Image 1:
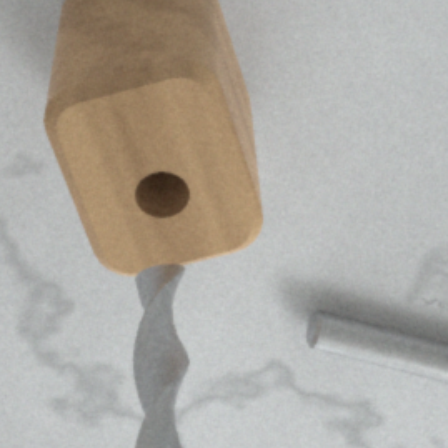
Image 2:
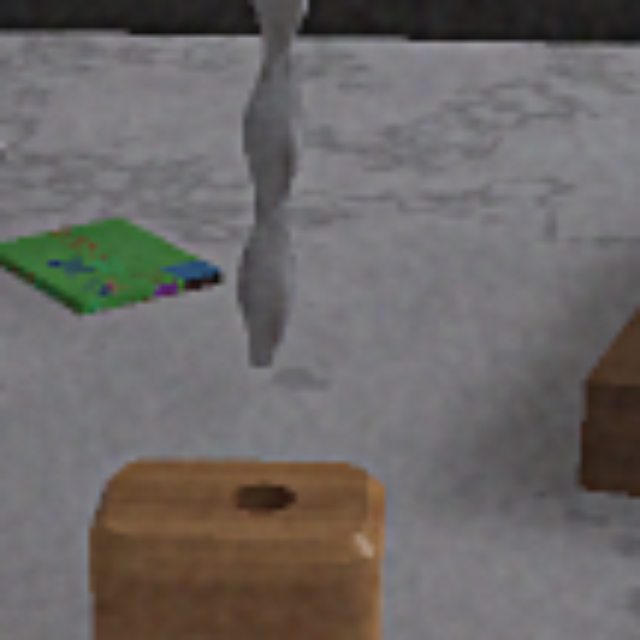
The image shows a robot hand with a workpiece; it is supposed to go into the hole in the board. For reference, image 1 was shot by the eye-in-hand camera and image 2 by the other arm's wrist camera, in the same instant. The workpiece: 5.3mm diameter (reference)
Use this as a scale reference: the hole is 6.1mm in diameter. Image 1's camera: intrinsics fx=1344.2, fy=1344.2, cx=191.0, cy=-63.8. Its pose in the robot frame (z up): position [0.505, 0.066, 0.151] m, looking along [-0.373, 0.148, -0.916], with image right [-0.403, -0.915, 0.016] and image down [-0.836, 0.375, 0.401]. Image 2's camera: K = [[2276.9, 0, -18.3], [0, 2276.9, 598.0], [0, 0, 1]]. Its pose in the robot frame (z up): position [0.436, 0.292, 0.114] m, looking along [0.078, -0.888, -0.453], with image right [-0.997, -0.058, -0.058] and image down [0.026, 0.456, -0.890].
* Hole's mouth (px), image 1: (162,195)
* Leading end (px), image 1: (160,274)
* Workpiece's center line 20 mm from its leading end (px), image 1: (162,425)
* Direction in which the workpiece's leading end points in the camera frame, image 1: [-0.03, -0.44, 0.90]
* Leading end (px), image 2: (262,357)
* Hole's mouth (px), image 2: (262,497)
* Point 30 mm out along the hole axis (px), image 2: (261,177)
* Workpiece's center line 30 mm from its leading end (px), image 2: (278,16)
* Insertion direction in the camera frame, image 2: [0.06, 0.89, 0.45]
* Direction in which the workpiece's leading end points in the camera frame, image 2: [0.01, 0.89, 0.46]
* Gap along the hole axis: 13.7 mm
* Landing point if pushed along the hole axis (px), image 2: (263,498)
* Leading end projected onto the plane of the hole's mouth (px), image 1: (160,196)
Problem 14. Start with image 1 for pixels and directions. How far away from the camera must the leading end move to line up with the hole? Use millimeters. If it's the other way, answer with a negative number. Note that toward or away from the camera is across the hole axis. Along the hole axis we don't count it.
-0.1
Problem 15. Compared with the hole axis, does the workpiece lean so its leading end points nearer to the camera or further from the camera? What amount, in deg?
Nearer, 2.6 deg
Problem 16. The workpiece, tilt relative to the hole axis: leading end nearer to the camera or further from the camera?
Nearer
